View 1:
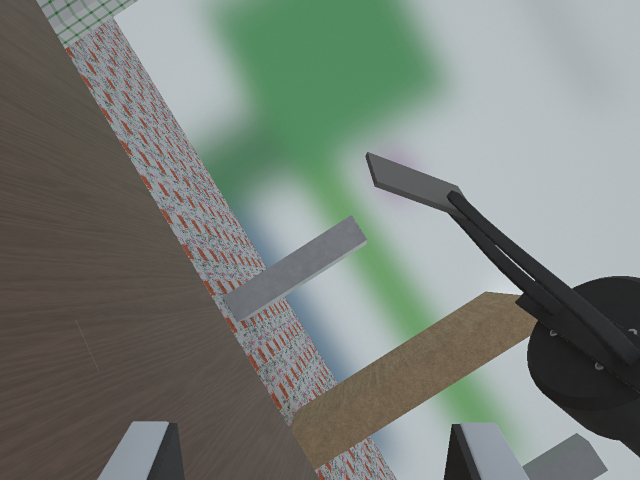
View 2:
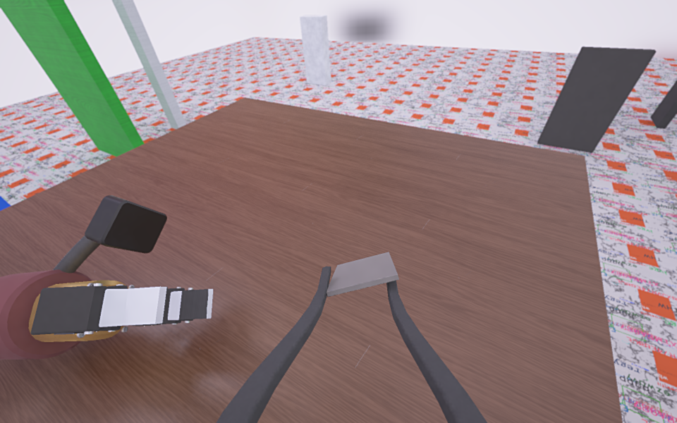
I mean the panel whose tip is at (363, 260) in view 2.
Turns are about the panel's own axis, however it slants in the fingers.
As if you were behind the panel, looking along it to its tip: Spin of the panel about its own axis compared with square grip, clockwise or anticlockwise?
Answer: anticlockwise

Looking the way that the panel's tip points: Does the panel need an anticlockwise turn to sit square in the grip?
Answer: no

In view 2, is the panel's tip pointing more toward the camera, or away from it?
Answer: away
